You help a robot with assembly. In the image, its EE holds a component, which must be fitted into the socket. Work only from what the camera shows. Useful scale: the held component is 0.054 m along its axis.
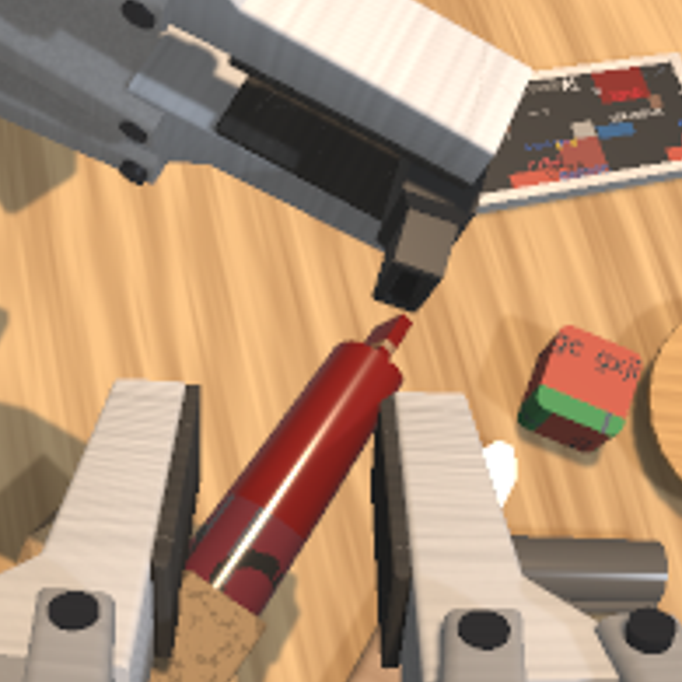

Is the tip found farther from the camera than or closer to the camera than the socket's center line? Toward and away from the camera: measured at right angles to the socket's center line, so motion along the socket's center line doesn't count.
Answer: Farther
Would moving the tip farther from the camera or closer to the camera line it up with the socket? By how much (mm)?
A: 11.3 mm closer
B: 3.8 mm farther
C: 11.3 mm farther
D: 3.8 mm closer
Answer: D
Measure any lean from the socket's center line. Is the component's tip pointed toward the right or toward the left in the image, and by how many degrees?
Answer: Toward the right, 16°
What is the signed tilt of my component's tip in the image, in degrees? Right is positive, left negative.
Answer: 16°
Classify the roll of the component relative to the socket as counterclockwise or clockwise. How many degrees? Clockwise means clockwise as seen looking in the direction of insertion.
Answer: 12° clockwise
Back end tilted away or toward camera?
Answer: toward
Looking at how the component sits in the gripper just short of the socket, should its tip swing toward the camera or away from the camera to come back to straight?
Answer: Its tip should swing 3° toward the camera.
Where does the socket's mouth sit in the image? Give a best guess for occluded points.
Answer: (405, 290)
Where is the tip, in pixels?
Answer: (394, 324)
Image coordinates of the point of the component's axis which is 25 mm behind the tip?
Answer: (284, 489)
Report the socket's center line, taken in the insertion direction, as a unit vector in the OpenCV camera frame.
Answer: [0.31, -0.87, 0.38]
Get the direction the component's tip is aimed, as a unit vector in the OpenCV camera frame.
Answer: [0.55, -0.74, 0.37]
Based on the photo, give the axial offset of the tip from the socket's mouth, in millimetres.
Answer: 3.2
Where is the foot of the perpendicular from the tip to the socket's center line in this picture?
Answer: (398, 314)
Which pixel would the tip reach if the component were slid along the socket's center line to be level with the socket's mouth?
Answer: (401, 301)
